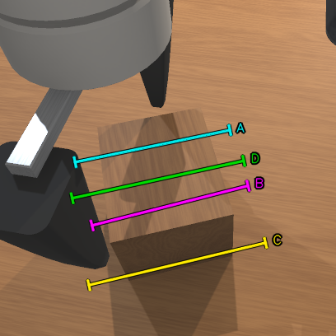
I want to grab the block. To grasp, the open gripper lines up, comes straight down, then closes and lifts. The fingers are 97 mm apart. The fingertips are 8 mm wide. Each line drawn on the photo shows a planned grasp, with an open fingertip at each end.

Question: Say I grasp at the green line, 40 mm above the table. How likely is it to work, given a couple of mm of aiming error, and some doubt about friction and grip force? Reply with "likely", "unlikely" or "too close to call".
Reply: likely
